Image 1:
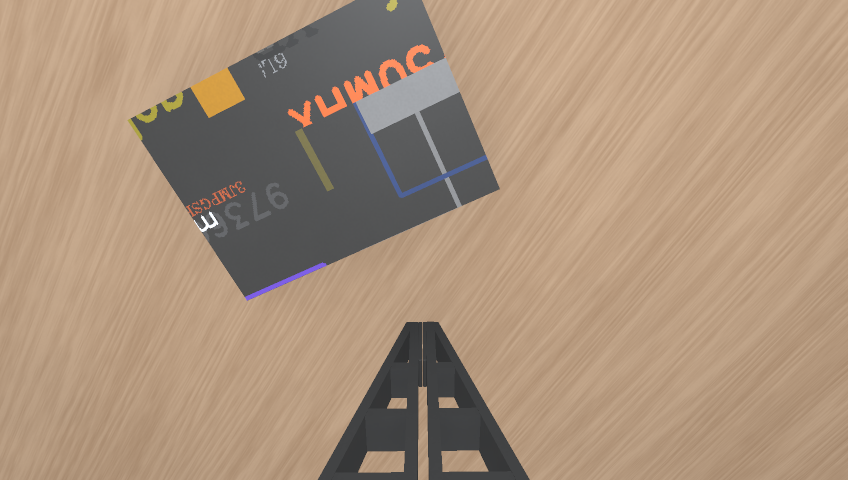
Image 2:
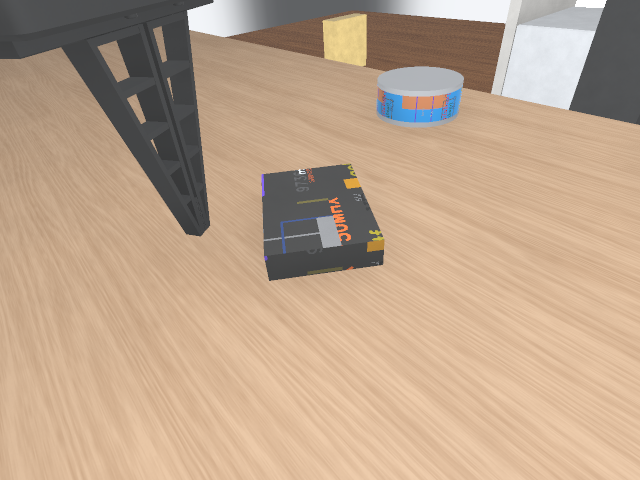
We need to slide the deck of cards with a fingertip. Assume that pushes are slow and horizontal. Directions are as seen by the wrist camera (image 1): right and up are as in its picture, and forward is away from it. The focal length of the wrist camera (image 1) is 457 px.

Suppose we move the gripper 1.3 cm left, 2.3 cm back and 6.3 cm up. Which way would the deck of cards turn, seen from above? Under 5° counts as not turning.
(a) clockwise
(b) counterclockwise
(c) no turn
b

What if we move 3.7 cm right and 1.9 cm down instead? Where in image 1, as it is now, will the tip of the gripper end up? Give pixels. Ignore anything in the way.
(520, 384)
